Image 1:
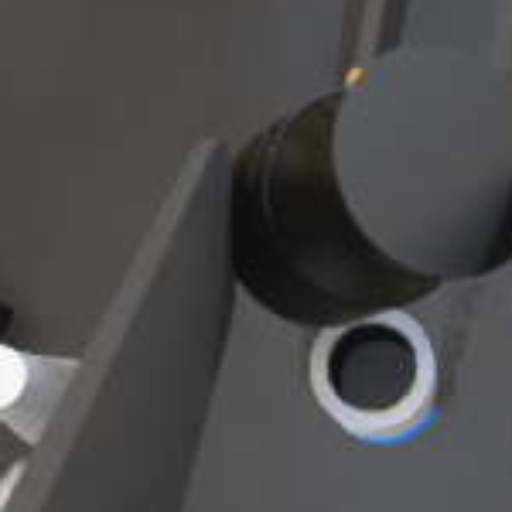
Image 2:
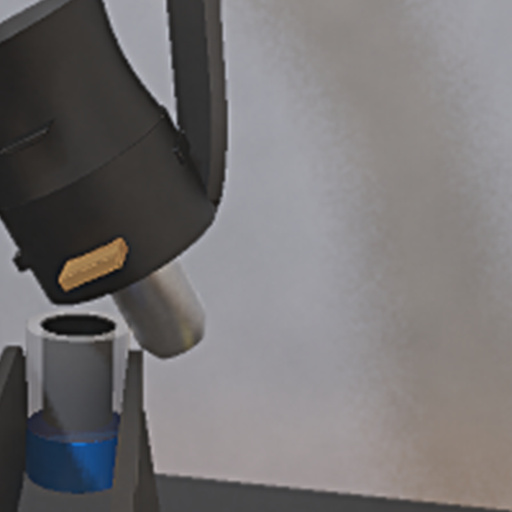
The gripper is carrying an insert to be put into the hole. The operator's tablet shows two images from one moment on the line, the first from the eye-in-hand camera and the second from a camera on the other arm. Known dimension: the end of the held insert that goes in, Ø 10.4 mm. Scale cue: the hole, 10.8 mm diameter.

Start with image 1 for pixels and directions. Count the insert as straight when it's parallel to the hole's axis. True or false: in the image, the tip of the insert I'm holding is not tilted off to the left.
False

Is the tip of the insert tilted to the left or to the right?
The tip is tilted to the left.

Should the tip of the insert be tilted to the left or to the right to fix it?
The tip should be tilted to the right.

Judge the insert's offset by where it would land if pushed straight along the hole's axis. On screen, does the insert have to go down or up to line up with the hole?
Down

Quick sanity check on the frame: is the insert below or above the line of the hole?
Above

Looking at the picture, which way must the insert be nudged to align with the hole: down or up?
Down

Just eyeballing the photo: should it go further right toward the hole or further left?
It should go further right.
